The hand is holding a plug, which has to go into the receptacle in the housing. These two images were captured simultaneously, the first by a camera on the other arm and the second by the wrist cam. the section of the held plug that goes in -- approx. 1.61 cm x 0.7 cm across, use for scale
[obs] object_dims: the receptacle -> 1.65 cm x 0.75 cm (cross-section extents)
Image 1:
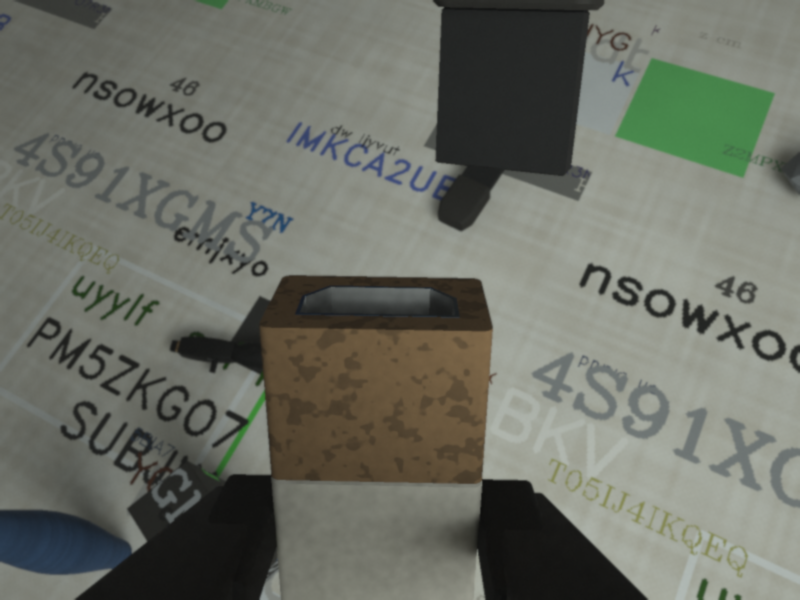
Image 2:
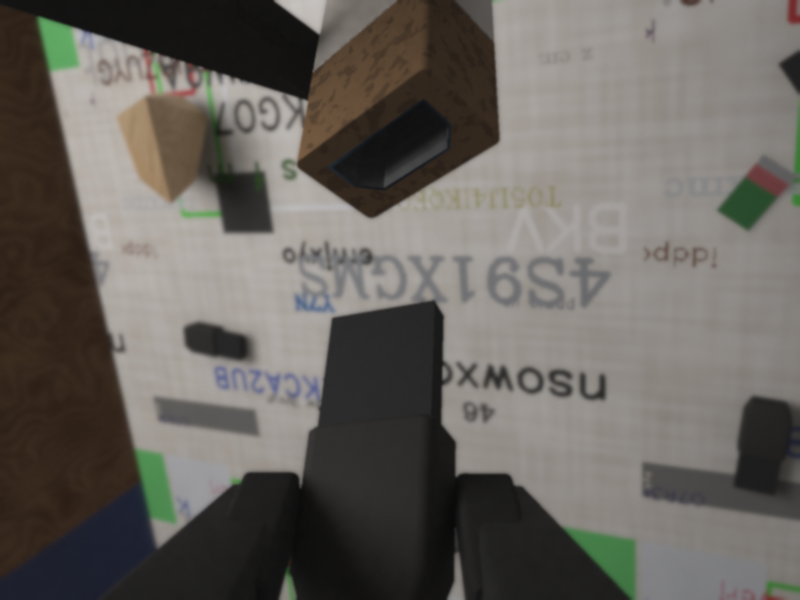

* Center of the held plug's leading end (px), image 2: [391, 320]
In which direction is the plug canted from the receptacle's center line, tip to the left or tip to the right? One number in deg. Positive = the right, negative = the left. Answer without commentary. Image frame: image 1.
-1
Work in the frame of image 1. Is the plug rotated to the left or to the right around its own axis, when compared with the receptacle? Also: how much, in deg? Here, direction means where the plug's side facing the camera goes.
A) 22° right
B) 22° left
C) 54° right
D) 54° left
B
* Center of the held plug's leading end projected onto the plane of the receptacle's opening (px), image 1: [498, 255]
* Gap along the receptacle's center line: 12.1 mm
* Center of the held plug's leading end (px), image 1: [505, 164]
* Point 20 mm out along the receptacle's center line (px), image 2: [386, 276]
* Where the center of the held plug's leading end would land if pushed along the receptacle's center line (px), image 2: [395, 255]
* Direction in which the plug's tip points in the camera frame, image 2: [0.06, -0.83, 0.56]
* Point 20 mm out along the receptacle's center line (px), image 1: [378, 115]
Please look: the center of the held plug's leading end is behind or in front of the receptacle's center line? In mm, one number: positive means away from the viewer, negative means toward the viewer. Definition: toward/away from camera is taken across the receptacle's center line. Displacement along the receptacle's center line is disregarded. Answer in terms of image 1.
+16.6
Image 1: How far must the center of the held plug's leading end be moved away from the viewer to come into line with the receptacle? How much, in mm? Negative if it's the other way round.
-16.6
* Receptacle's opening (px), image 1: [378, 300]
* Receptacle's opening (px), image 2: [395, 153]
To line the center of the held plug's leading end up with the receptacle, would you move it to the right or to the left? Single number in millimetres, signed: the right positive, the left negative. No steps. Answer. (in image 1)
-14.2
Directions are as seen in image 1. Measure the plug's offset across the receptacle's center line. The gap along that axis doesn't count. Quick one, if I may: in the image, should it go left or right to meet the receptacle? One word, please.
left
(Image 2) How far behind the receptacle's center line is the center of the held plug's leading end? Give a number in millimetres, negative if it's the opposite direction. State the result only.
+21.8
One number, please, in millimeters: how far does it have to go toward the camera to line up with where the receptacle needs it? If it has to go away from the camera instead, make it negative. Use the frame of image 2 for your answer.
+21.8 mm
